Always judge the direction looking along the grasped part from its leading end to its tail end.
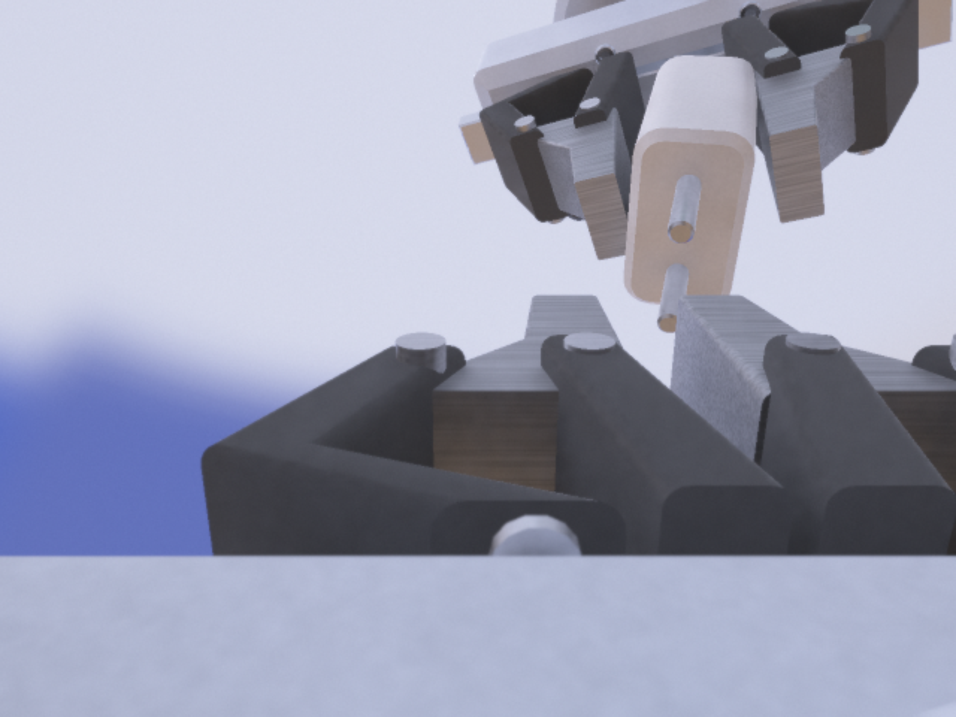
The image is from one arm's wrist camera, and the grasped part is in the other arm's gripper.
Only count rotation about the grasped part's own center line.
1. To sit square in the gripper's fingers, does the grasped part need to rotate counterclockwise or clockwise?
counterclockwise

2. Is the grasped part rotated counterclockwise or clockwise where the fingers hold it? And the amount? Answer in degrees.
clockwise, 17 degrees
